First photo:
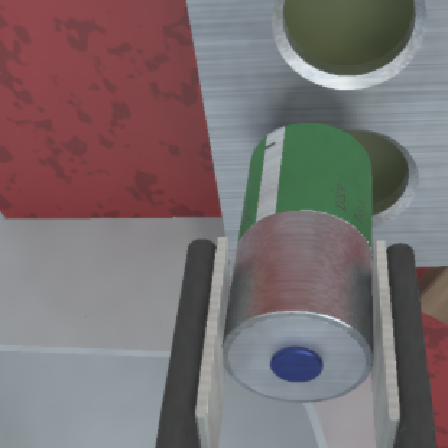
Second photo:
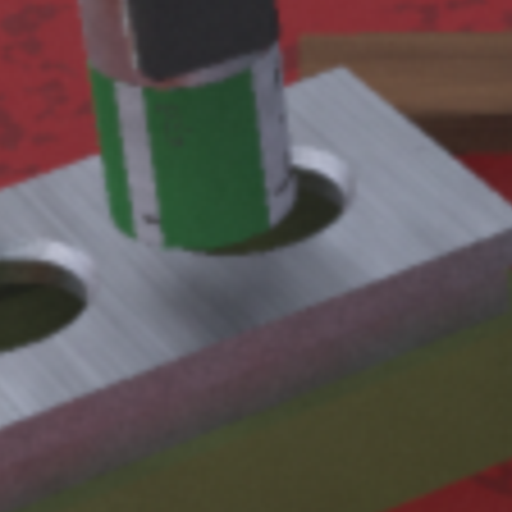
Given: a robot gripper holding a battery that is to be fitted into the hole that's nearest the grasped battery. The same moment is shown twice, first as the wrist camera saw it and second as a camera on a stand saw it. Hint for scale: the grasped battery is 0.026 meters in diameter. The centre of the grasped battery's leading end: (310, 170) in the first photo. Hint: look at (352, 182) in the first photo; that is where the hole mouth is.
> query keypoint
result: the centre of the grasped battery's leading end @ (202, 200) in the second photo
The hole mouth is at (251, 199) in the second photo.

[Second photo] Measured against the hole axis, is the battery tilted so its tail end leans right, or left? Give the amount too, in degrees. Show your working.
Tip at (202, 200)
10 mm back along its center line: (194, 140)
If it were straight, that would be at (192, 139)
The difference has a component of 2.7 px right
At about 7.3 px/mm, that's 2.7 / 7.3 = 0.4 mm
Its tail end leans asin(0.4 / 10) = 2° that way, so its tip points left
=> right, 2 deg
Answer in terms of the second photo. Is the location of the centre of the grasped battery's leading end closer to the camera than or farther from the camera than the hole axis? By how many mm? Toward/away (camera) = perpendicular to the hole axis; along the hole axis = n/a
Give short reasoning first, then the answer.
The second photo: tip at (202, 200), hole at (251, 199)
The first photo: tip at (310, 170), hole at (352, 182)
Let g be the gap along the axis, d the offset away from the second photo's camera, and s the offset to the right in the second photo
s ≈ -6.8 mm
In the second photo it looks 0.9 mm out along the axis: 0.86 g + 0.51 d = 0.9
In the first photo it looks -8.7 mm across the axis (right is positive): 0.93 d - 0.38 s = -8.7
Solving: g = 8.2 mm, d = -12.1 mm
=> closer, 12.1 mm
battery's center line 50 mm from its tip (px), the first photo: (296, 361)
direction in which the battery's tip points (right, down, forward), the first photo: [0.03, -0.70, 0.71]
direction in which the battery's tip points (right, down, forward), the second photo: [0.03, 0.85, 0.53]
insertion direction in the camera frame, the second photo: [0.07, 0.86, 0.51]
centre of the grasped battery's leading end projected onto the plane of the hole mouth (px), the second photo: (211, 250)
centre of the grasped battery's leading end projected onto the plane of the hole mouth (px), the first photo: (310, 146)
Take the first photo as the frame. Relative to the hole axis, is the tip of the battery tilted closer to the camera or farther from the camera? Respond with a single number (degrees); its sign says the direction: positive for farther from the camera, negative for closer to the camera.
-1
